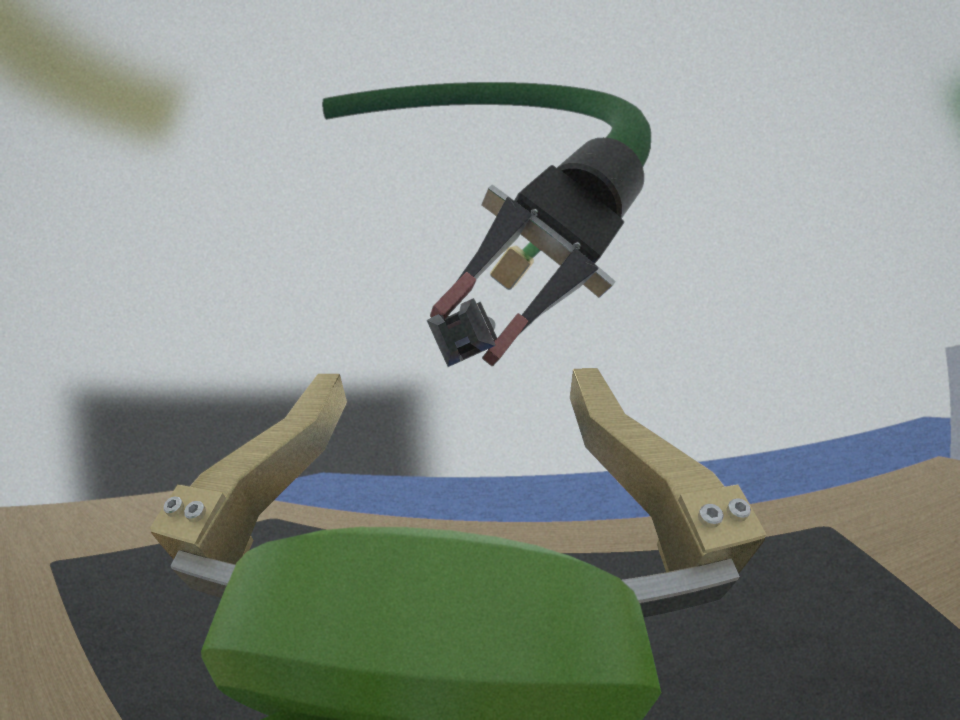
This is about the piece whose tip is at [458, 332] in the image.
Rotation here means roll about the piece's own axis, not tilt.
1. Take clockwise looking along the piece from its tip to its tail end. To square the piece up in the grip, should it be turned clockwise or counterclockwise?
counterclockwise
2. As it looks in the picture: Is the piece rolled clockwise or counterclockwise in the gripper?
clockwise
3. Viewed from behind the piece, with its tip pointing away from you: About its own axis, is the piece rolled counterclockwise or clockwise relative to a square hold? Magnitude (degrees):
27° counterclockwise
